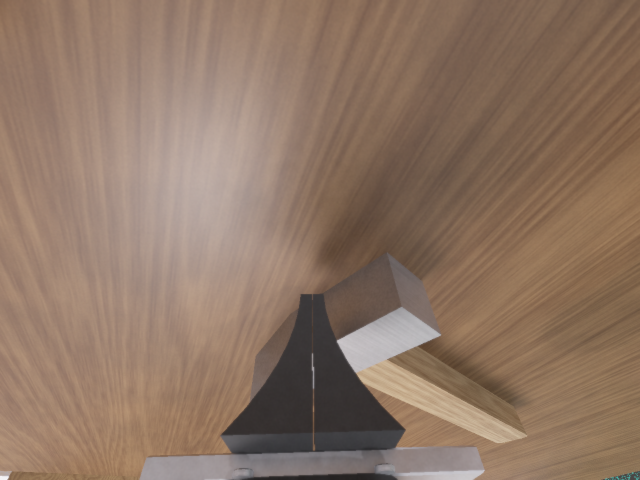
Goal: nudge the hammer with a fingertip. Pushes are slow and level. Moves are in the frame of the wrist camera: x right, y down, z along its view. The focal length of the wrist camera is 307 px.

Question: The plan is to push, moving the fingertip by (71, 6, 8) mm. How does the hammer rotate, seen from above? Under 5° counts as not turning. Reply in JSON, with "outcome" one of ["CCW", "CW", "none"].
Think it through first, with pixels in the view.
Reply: The push goes from (312, 303) to (477, 312).
In the view, it goes mostly right.
The center of mass is at (352, 343).
The push's line passes above the center of mass.
Pushing right, above the center of mass, turns it clockwise.
Answer: {"outcome": "CW"}

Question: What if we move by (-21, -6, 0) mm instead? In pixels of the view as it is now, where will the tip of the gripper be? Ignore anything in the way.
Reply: (259, 288)
